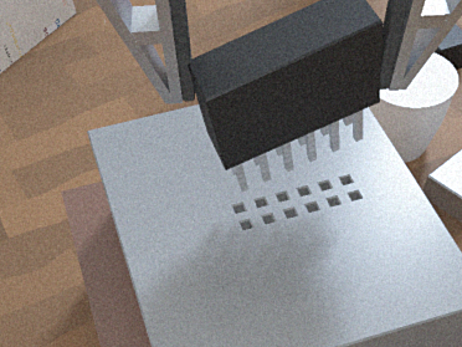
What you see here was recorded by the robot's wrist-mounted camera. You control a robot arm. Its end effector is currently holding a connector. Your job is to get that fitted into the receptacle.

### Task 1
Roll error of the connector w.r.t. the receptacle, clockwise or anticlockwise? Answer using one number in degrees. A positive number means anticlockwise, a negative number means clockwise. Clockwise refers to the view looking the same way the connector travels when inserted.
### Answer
+1

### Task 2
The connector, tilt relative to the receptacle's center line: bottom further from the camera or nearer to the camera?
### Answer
further

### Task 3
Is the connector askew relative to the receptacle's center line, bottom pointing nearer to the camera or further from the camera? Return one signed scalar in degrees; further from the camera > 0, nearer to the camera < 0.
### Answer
+5

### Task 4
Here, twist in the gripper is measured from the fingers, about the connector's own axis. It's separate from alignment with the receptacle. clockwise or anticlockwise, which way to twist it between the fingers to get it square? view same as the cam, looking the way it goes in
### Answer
clockwise

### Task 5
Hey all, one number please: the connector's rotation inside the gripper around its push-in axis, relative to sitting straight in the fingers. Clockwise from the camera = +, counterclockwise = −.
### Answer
-17°

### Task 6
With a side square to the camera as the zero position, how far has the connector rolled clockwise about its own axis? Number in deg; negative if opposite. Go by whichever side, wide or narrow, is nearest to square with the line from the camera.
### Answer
-16

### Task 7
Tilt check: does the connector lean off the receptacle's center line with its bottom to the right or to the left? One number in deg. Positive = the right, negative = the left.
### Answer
+9

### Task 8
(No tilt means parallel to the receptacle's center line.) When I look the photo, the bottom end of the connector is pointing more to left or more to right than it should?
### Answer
right

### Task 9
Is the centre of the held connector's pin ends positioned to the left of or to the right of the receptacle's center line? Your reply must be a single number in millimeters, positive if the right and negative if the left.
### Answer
-1.0

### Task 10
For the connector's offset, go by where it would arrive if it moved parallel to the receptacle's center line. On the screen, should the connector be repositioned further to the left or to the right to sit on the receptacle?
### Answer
It should be repositioned further to the right.

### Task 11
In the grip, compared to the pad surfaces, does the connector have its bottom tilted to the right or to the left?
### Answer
right

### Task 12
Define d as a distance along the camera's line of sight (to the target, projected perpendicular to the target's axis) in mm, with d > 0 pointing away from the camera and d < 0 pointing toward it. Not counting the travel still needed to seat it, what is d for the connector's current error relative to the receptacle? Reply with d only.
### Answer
3.4

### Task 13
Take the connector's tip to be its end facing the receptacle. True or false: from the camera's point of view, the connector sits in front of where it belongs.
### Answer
False

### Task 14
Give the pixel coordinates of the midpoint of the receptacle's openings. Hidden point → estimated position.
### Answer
(297, 201)

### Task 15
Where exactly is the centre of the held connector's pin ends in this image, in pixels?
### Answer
(296, 155)

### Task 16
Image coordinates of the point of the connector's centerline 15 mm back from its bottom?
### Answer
(287, 89)

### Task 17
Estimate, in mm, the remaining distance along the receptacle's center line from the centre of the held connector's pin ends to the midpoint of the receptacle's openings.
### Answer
9.0 mm

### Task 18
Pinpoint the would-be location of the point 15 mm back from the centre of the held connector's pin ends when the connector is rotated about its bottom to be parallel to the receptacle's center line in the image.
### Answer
(301, 84)

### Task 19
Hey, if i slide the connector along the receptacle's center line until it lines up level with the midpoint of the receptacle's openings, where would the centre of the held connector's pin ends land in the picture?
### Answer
(293, 190)
